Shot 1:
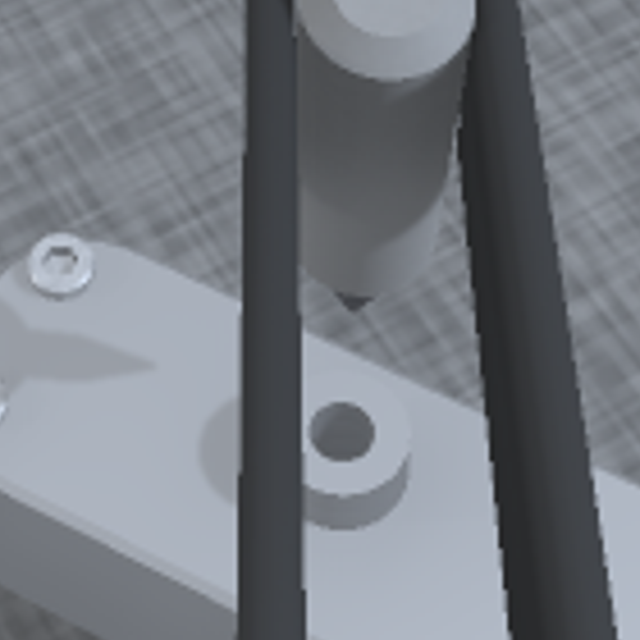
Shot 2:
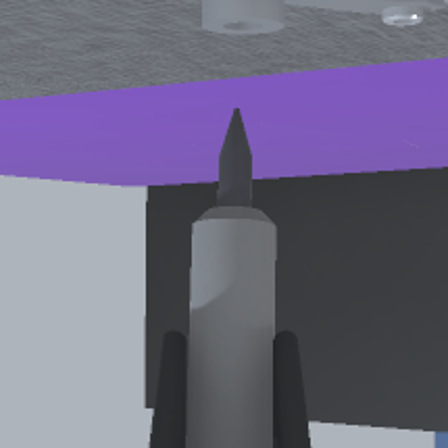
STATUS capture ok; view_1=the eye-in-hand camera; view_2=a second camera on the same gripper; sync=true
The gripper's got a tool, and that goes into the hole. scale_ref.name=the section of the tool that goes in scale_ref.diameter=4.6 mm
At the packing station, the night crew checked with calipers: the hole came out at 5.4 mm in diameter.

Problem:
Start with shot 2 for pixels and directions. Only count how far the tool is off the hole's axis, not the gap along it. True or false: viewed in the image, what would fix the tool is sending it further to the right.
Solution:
True

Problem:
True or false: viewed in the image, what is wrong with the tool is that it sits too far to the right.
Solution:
False

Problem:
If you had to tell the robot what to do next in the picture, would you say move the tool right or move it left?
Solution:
I'd say move it right.

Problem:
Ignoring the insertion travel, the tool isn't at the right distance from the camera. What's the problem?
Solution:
It's too far from the camera.

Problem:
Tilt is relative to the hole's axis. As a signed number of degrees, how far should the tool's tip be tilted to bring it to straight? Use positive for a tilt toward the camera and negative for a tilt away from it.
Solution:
+7°

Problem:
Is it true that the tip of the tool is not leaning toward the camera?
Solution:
Yes
